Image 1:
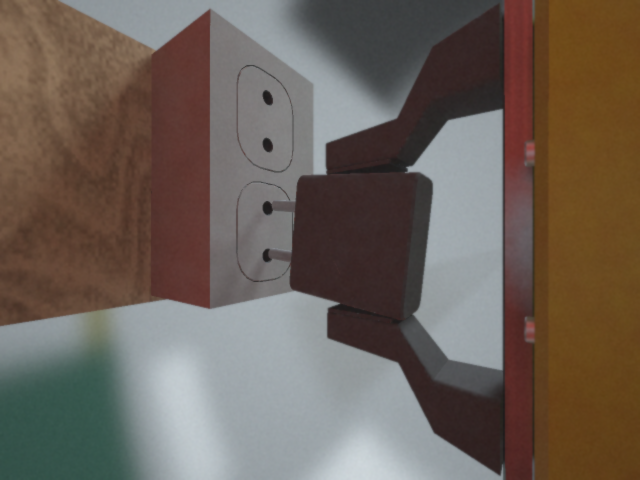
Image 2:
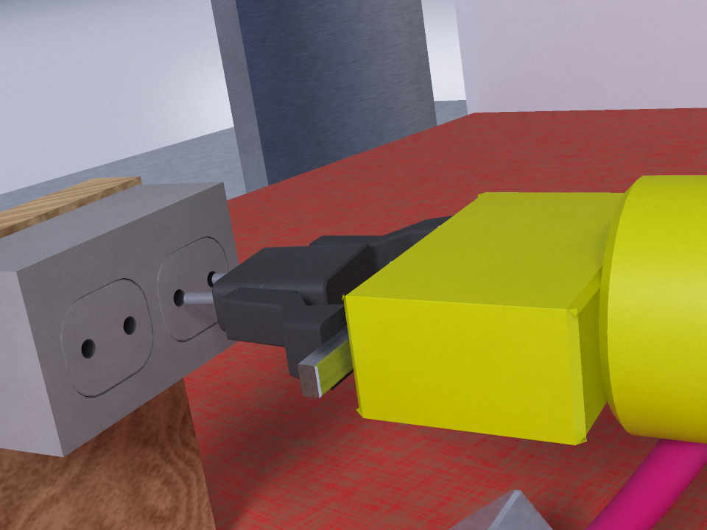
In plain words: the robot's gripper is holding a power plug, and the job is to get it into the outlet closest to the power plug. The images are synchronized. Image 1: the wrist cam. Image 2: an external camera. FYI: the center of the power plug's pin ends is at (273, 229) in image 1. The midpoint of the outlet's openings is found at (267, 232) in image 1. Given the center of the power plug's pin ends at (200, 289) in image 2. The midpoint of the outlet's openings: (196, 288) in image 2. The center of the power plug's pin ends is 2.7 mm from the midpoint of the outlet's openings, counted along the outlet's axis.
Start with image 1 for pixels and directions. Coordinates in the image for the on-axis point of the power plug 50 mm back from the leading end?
(394, 244)
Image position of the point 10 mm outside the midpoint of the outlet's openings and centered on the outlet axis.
(286, 231)
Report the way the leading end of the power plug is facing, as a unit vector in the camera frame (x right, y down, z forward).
[-0.80, -0.11, 0.58]
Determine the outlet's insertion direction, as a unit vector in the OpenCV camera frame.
[-0.81, 0.00, 0.59]
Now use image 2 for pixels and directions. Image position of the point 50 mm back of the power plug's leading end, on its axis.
(332, 286)
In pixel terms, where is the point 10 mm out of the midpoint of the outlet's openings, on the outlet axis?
(219, 289)
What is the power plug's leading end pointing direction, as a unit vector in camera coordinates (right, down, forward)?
[-0.91, 0.03, 0.41]
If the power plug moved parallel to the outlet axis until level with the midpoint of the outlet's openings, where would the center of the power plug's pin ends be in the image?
(194, 288)
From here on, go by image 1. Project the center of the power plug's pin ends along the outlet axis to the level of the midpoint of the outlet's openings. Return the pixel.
(268, 229)
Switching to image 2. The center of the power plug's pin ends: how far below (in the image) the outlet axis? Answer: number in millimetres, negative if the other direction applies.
0.1
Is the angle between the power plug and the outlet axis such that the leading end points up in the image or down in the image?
Down
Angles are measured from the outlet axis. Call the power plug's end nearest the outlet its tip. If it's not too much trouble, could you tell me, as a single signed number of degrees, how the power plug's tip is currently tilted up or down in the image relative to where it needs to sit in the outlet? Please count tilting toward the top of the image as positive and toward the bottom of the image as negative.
-3°
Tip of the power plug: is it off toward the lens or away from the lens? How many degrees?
Toward the lens, 6°
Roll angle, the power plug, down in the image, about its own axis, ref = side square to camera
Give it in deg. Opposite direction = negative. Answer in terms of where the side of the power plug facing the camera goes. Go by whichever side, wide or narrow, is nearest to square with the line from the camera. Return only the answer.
20
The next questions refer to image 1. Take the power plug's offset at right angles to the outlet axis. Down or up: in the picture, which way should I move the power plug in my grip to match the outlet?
down
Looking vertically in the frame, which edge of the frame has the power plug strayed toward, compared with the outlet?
The top edge
